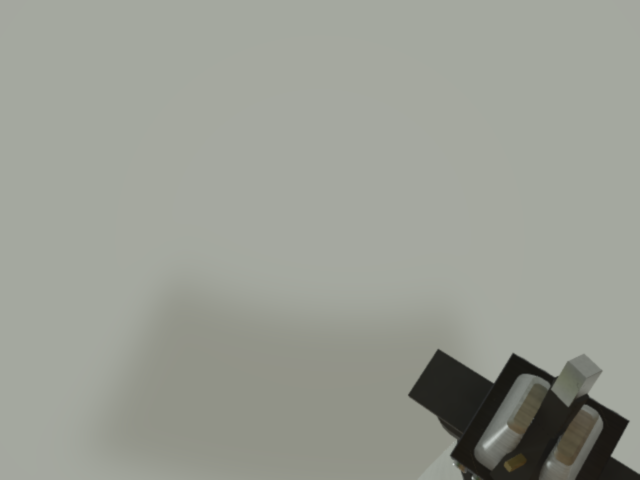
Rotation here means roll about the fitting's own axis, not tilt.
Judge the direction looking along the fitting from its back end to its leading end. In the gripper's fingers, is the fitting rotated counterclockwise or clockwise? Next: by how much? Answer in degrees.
counterclockwise, 22.8°
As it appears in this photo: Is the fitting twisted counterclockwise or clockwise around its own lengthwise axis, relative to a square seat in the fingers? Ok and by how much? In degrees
clockwise, 22.8°
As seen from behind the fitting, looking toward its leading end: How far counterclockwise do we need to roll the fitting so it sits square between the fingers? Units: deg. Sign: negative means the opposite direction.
-22.8
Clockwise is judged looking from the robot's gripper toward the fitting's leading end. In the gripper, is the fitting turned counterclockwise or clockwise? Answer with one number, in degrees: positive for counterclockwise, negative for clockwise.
22.8
